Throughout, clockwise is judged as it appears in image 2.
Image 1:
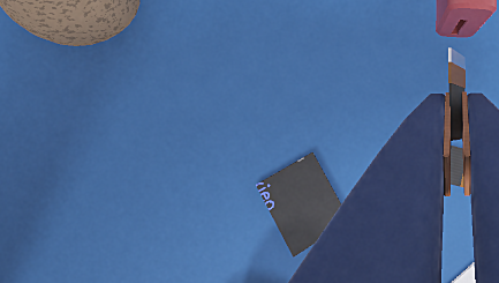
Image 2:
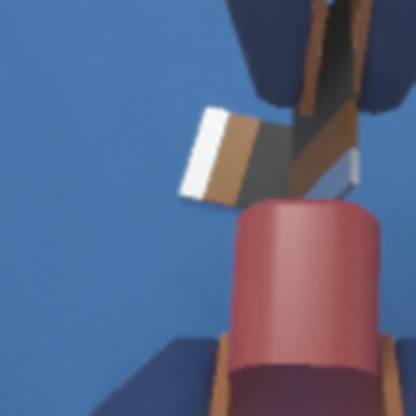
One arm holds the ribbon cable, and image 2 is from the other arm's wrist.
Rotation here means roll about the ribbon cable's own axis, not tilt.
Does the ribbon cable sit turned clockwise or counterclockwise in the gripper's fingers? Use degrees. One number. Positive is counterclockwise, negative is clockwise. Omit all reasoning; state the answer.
-15

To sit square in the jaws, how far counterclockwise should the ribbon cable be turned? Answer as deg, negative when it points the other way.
15
